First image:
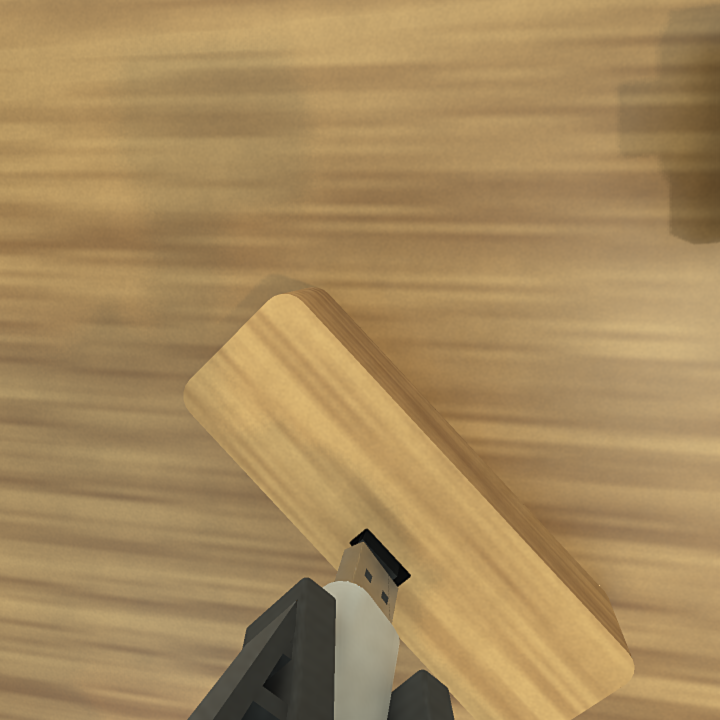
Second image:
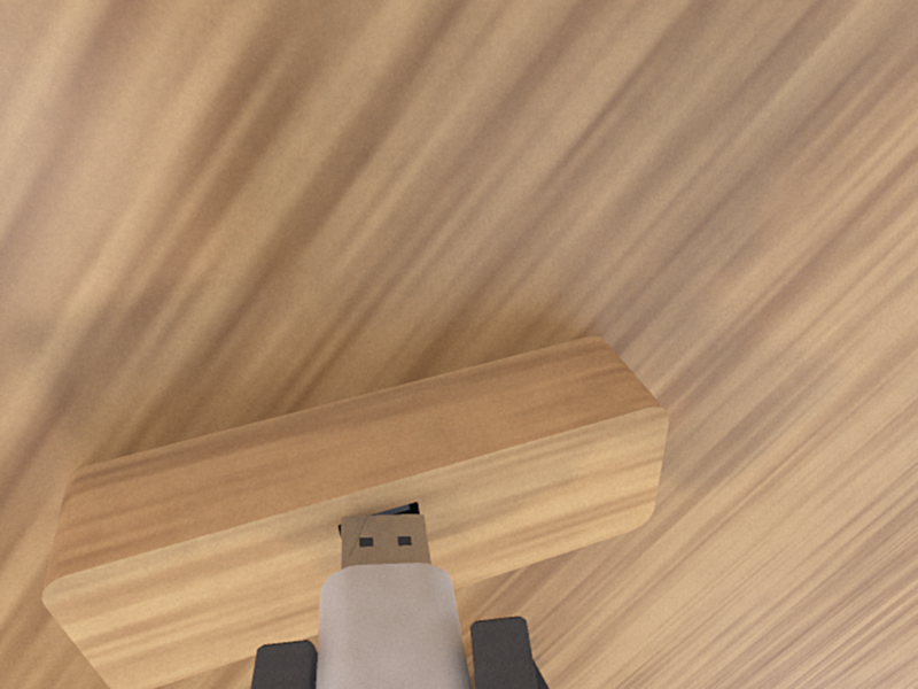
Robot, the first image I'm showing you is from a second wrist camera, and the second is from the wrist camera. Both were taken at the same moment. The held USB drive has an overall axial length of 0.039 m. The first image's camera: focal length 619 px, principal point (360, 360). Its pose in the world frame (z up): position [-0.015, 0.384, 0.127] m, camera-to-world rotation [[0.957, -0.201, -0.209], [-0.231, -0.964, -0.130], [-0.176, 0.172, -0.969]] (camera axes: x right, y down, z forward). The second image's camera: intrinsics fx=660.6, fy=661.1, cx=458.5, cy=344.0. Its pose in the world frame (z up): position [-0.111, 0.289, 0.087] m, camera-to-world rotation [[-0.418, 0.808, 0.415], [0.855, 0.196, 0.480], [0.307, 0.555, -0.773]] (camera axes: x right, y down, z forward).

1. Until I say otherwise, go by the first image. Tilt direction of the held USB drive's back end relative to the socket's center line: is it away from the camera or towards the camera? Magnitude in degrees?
Away, 12°
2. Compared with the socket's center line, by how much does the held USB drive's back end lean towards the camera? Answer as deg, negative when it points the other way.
-12
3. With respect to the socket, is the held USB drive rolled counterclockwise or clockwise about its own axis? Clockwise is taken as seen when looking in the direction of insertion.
Clockwise
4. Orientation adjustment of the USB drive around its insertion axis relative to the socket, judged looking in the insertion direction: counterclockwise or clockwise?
counterclockwise
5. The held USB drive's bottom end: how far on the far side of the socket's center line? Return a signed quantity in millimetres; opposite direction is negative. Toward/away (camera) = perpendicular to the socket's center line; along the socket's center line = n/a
+1
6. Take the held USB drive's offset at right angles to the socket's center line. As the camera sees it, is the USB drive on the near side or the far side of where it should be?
the far side
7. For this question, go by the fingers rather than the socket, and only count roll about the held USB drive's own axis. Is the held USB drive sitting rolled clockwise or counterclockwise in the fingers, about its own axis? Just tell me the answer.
Clockwise
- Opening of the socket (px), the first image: (380, 559)
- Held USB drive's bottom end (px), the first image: (371, 568)
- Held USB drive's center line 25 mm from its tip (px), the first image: (342, 684)
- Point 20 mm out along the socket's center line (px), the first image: (361, 621)
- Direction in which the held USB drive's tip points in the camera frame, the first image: [0.19, -0.38, 0.90]
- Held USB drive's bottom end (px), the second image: (382, 525)
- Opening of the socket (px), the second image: (380, 523)
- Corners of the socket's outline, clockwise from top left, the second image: (337, 525), (418, 500), (421, 521), (342, 545)
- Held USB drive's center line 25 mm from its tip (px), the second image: (393, 676)
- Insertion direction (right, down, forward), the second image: [-0.31, -0.56, 0.77]
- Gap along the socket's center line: 2 mm
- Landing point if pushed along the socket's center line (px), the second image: (379, 516)
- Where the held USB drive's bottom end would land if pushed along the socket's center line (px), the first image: (373, 563)
